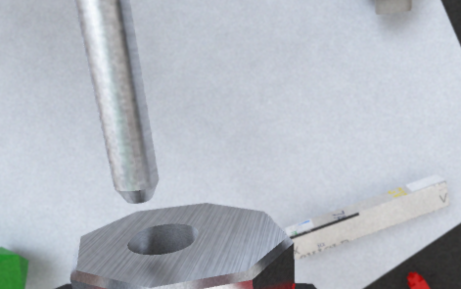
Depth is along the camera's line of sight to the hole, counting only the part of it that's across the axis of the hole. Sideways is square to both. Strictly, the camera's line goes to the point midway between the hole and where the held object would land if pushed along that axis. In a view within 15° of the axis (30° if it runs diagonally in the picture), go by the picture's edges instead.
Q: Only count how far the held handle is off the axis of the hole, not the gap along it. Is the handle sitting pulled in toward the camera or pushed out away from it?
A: Pushed out away from the camera, 4.2 mm.
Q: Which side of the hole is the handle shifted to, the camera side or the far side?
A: The far side, 4.2 mm.
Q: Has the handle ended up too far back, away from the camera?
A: Yes
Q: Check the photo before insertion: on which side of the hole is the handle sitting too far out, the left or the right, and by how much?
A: The left, 4.1 mm
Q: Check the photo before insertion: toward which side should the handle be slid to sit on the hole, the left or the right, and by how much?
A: The right, 4.1 mm
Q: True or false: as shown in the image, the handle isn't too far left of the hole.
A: False
